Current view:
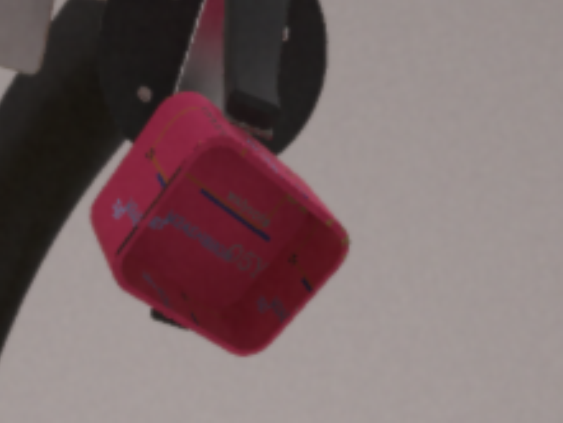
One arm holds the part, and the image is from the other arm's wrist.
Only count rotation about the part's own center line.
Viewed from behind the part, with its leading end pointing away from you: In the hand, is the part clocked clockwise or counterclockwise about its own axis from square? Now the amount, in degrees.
Counterclockwise, 21°
